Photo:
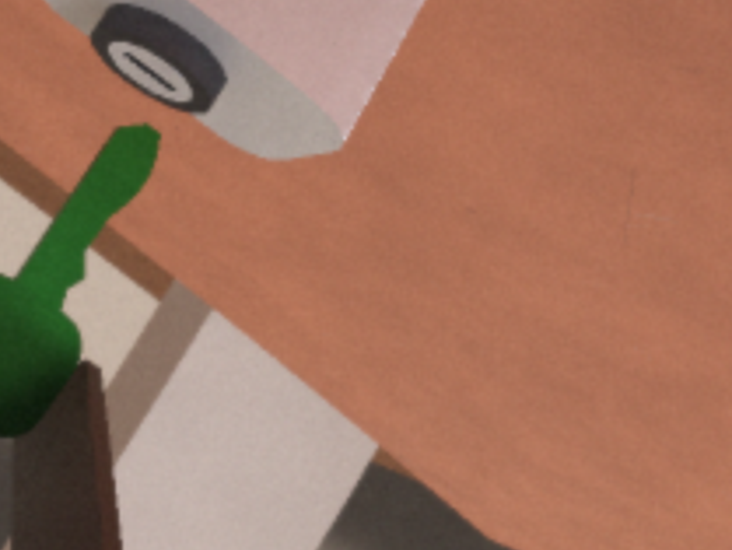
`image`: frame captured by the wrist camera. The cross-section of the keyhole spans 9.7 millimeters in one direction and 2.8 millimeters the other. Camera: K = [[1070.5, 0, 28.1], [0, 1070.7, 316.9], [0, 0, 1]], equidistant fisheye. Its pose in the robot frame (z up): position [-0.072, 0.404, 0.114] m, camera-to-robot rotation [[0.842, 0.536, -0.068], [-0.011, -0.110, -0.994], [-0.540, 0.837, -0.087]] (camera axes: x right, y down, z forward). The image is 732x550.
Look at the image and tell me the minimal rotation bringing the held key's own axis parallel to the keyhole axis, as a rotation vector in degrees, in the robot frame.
[-4, 1, 0]
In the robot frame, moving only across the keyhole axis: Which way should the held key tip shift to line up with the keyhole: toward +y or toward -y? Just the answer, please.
-y
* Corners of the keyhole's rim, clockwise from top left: (122, 54), (128, 51), (177, 89), (171, 91)
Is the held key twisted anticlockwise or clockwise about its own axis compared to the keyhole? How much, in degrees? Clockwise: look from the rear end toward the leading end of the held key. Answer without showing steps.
Clockwise, 3 deg
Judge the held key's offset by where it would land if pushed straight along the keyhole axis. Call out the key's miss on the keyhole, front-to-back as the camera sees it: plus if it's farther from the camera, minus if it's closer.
-4.2 mm
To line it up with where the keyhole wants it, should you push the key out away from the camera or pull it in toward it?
Push out
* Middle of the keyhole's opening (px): (150, 71)
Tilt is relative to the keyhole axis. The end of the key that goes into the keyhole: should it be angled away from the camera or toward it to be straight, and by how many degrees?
Away from the camera, 4°
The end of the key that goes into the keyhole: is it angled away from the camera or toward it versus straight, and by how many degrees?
Toward the camera, 4°
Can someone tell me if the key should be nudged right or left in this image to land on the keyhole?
It should be nudged left.
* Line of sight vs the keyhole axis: 70 deg
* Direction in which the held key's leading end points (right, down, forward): [0.56, -0.83, 0.02]
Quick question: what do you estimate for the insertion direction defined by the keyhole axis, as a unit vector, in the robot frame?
[0.00, 0.00, -1.00]
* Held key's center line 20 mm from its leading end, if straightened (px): (79, 240)
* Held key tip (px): (151, 128)
